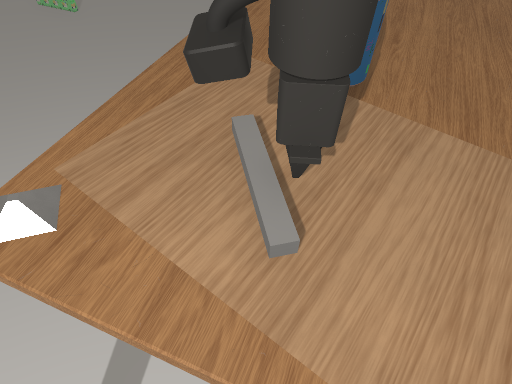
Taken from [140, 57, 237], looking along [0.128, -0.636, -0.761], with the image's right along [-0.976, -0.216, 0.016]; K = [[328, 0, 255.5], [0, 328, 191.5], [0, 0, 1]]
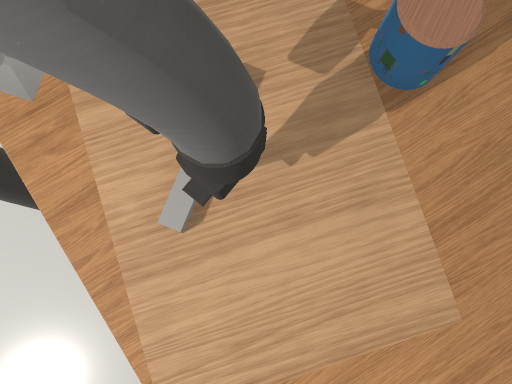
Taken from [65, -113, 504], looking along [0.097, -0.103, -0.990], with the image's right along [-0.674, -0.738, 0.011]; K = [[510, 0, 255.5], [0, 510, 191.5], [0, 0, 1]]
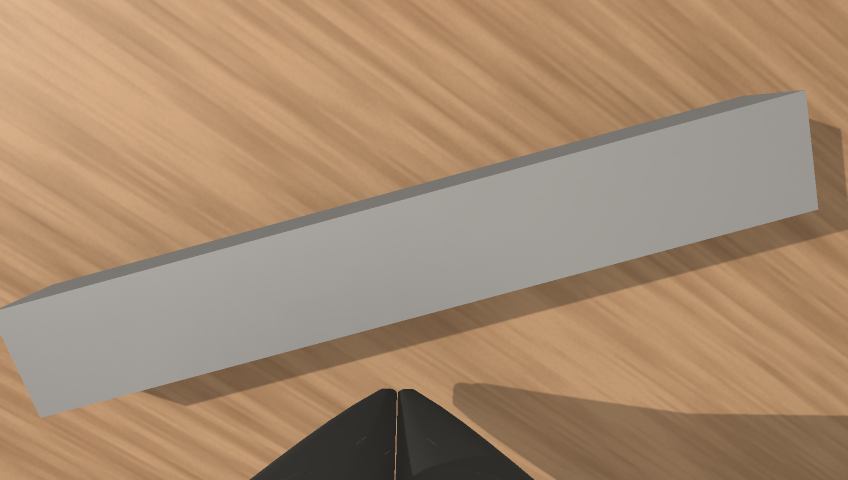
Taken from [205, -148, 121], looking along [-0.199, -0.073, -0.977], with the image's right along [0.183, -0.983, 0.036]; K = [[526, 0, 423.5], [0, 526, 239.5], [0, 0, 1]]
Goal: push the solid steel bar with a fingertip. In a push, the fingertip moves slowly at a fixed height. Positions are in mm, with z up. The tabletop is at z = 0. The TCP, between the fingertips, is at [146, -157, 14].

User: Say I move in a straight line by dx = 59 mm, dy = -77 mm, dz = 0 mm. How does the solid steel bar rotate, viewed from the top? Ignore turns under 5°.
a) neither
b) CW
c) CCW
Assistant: a
